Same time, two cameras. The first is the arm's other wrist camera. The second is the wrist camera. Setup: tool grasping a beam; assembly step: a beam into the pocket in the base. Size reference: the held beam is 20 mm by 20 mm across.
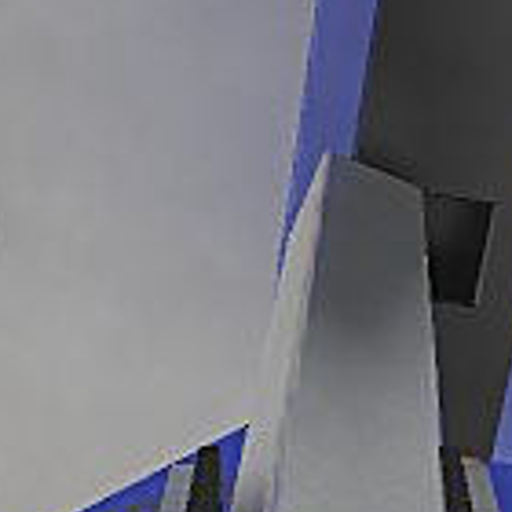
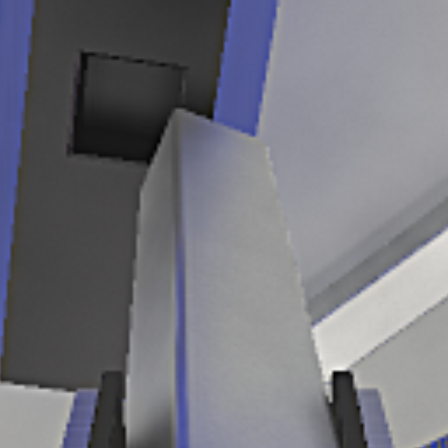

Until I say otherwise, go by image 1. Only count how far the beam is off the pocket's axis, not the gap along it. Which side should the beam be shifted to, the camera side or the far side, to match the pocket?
The far side, 11.8 mm.
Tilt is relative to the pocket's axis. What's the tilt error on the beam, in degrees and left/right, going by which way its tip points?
2° right
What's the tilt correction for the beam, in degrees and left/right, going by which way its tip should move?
2° left
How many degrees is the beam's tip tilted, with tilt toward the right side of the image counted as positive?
2°
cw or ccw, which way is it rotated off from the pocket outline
cw
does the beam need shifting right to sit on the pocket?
yes
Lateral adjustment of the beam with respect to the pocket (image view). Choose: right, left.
Right
